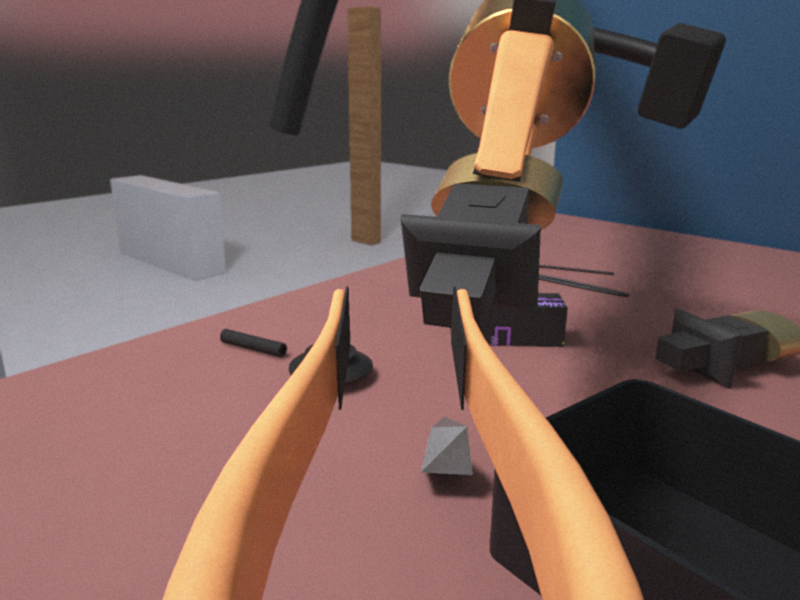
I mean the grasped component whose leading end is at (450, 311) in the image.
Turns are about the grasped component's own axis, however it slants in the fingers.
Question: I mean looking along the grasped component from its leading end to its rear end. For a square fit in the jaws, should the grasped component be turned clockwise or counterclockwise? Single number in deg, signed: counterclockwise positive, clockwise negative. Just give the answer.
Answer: -9
